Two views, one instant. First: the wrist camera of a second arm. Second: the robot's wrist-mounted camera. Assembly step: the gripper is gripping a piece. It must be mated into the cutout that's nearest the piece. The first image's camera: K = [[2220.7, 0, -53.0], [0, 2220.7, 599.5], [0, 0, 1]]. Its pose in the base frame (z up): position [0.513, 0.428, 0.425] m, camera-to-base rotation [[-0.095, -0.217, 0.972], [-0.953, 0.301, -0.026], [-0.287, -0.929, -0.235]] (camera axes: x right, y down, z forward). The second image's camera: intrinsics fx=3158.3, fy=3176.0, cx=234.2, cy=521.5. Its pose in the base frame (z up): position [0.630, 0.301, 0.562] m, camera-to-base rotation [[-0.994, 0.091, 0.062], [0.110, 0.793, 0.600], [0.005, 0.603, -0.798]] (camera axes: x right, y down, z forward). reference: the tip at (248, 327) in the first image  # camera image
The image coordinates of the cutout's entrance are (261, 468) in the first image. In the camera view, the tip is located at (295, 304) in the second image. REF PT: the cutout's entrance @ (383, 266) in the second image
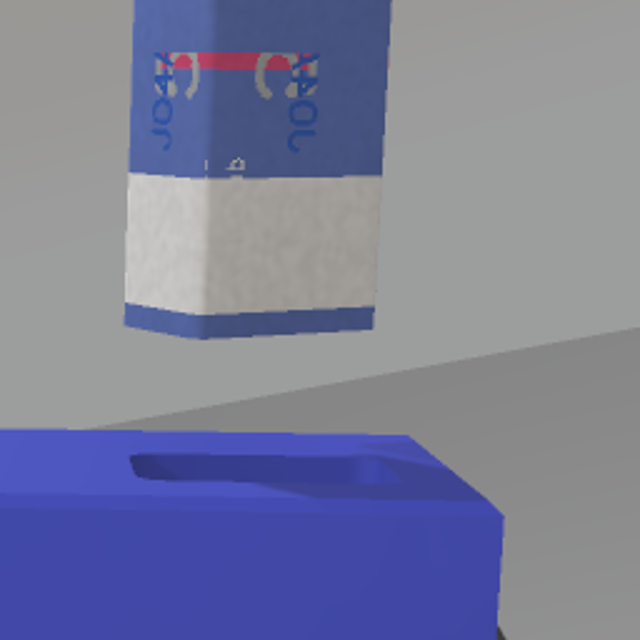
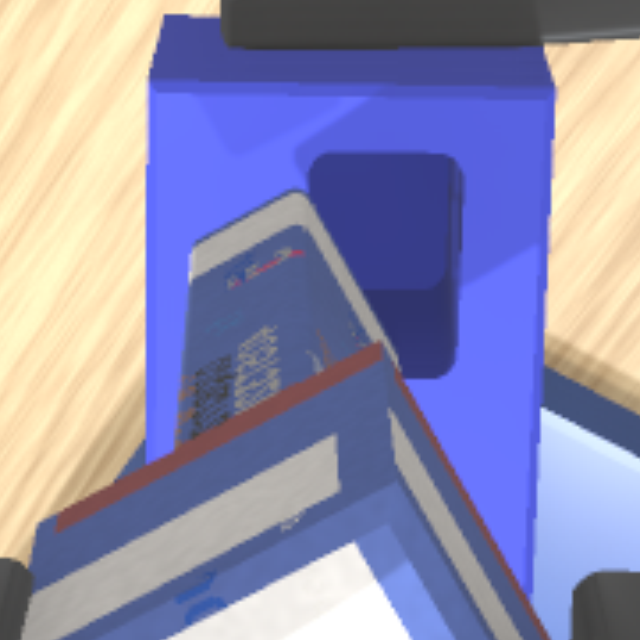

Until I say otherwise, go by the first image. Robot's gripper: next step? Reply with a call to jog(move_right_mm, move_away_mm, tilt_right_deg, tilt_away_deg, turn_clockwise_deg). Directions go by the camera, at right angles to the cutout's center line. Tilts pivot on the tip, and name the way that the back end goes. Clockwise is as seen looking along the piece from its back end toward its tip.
jog(1.1, -5.2, 0, 1, 30)
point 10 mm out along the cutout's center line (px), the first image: (269, 285)
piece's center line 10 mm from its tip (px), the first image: (256, 146)
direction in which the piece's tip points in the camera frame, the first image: [-0.01, 0.97, 0.23]
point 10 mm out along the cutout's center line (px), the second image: (385, 311)
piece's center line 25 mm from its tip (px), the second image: (298, 437)
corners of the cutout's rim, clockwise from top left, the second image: (307, 150), (465, 153), (456, 380), (303, 376)
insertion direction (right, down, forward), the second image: [0.03, -0.34, 0.94]
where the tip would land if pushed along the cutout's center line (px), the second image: (296, 272)
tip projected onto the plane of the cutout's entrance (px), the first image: (243, 453)
